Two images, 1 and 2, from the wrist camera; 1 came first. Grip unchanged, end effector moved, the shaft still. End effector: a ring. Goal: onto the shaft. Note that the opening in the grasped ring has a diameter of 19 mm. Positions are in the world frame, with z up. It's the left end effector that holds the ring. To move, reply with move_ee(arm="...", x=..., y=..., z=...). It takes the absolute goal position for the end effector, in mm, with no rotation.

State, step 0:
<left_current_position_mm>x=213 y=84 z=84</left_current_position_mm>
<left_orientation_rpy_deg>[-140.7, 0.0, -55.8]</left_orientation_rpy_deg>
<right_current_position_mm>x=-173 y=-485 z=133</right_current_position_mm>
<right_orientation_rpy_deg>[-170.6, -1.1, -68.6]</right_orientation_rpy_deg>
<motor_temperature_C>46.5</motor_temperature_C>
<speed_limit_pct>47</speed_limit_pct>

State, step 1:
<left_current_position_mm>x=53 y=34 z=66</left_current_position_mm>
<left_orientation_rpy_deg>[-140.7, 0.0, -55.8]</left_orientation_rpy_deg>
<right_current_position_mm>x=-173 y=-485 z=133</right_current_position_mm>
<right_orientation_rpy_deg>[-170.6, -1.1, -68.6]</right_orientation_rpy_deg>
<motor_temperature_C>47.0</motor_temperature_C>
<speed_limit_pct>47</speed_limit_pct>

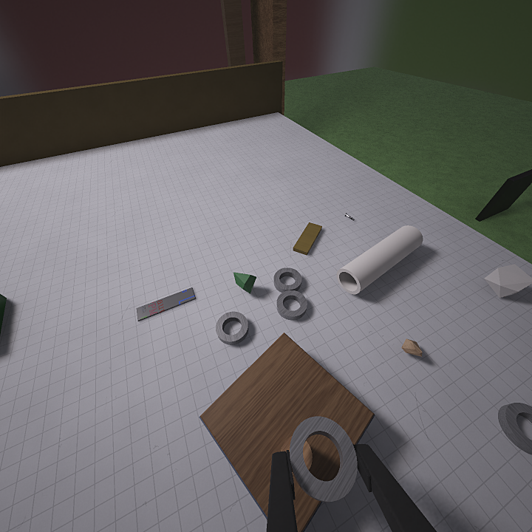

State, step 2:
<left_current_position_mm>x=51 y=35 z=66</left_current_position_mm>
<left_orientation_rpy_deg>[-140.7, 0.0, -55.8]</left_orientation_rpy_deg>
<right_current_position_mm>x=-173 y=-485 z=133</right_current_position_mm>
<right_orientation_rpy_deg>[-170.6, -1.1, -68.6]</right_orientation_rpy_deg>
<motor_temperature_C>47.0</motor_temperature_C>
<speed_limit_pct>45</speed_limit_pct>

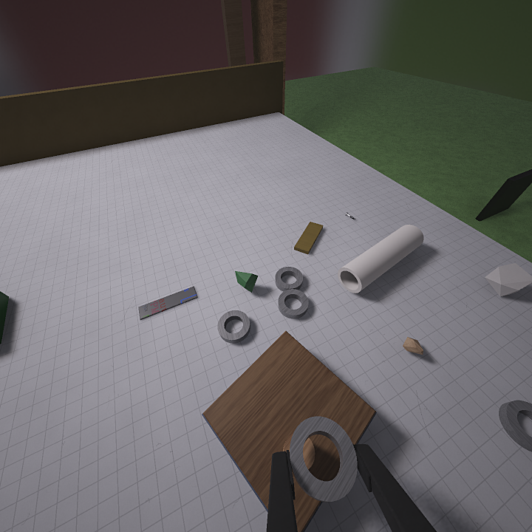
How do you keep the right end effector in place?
move_ee(arm="right", x=-173, y=-485, z=133)
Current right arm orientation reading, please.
[-170.6, -1.1, -68.6]
